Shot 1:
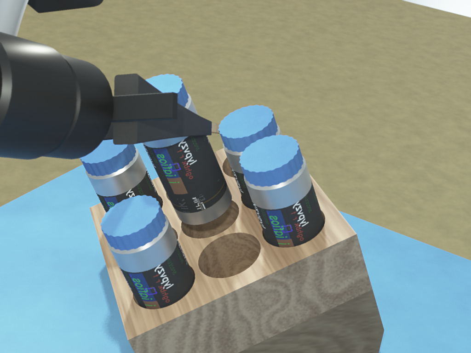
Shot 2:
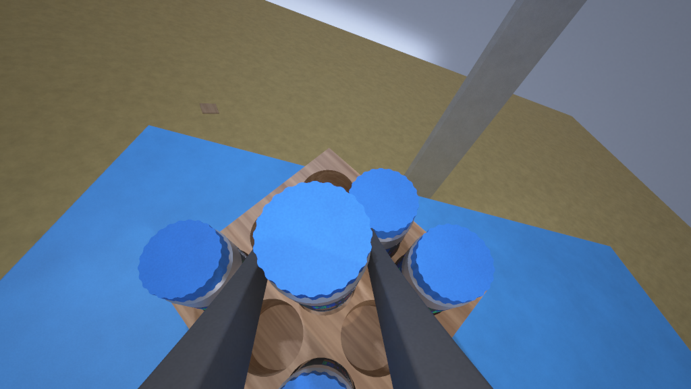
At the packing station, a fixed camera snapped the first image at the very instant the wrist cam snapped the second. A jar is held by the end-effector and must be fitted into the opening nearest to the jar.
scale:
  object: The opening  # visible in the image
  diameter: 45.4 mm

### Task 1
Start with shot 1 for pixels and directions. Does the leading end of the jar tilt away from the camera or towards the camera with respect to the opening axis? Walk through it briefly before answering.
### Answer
If it were straight, the jar would be seen about 55° from end-on
It's seen about 53° from end-on
Its rear end leans 55 - 53 = 2° towards the camera, so its leading end points away from the camera
=> away
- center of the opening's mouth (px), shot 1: x=209, y=217
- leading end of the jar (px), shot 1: x=205, y=206
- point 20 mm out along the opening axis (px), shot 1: x=201, y=197
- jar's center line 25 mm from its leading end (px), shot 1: x=193, y=181
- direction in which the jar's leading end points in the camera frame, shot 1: [0.30, 0.75, 0.59]
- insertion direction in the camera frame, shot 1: [0.29, 0.78, 0.56]
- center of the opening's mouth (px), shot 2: x=324, y=280
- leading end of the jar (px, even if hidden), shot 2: x=323, y=278
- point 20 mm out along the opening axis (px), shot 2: x=323, y=275
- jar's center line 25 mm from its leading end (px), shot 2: x=322, y=271
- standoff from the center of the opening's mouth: 10.9 mm
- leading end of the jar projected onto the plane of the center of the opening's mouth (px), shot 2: x=324, y=280
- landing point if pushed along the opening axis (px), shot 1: x=209, y=217
